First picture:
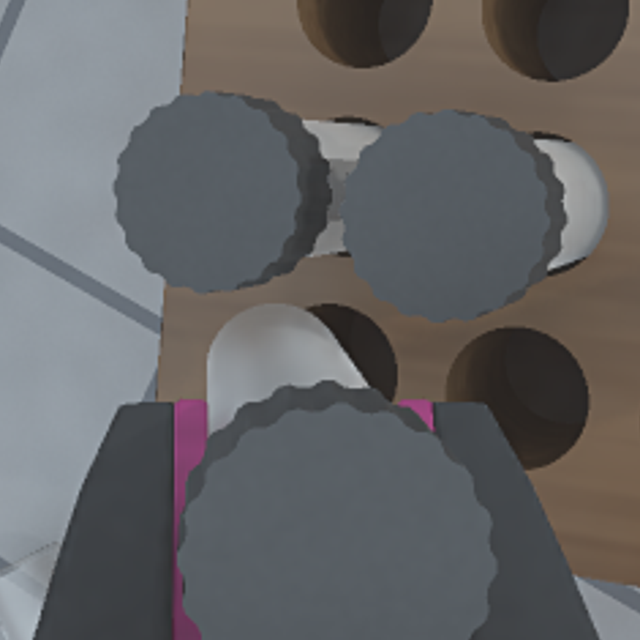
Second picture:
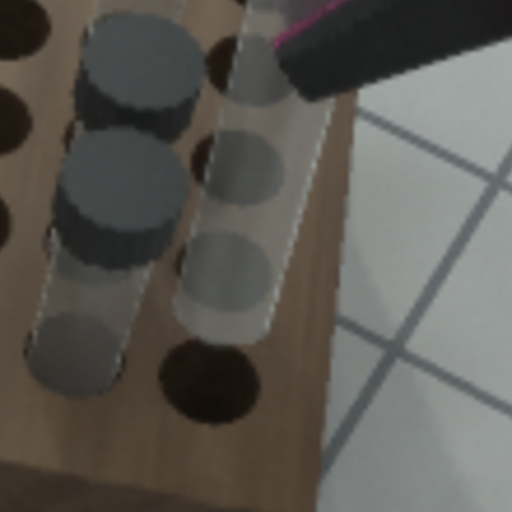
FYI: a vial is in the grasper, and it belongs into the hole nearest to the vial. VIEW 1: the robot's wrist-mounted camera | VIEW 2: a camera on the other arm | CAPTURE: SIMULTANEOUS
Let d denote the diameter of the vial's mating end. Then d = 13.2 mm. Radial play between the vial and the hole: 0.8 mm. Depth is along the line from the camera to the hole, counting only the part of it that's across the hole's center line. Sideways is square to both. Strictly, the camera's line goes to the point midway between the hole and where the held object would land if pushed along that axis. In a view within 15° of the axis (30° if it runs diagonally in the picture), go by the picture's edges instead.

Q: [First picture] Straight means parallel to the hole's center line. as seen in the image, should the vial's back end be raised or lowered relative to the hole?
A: it should be raised.

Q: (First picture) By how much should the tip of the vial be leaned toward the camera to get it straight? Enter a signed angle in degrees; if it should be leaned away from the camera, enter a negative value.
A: 20°

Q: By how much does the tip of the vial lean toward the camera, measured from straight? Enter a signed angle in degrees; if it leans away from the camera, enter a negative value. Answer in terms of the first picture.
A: -20°

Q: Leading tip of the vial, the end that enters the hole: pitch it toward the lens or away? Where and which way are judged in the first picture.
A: Toward the lens

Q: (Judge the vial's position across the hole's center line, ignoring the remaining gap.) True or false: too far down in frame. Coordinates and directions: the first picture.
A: False
